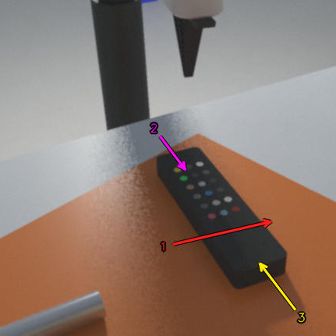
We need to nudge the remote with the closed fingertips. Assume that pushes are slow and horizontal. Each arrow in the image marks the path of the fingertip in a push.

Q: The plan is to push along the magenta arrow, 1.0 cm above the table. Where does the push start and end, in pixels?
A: From (160, 137) to (184, 169)

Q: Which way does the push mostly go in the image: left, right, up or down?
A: down

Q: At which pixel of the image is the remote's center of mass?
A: (214, 208)

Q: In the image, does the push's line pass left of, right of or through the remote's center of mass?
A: Through it

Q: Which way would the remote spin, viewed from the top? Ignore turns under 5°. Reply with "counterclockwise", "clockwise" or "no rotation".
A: no rotation
